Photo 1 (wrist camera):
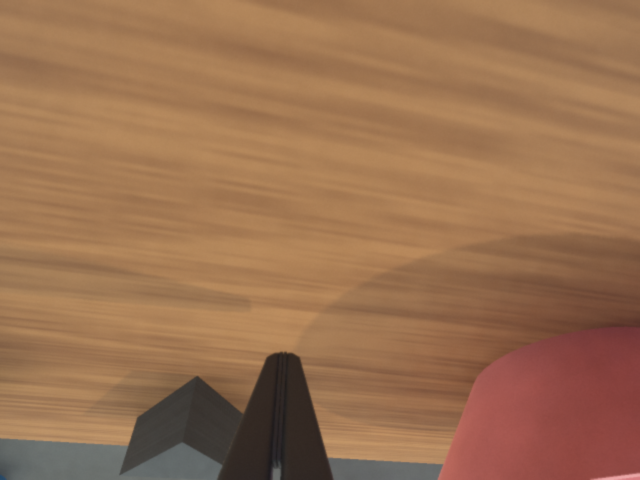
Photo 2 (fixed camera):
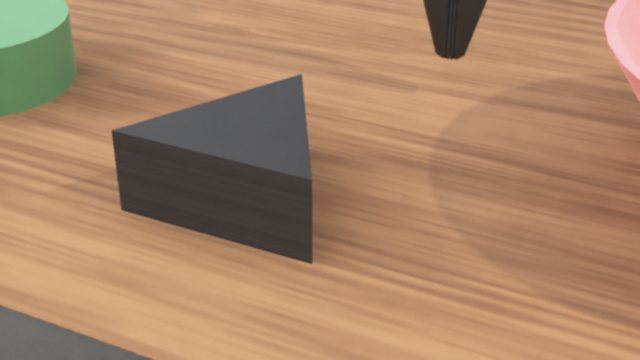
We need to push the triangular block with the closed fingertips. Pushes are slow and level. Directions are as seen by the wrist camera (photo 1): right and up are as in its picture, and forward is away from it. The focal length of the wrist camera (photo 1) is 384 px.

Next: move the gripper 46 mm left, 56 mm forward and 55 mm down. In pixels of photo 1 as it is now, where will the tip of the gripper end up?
(198, 436)

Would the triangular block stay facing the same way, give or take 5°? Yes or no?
No

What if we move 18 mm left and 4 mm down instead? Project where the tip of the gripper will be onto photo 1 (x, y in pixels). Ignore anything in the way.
(229, 368)
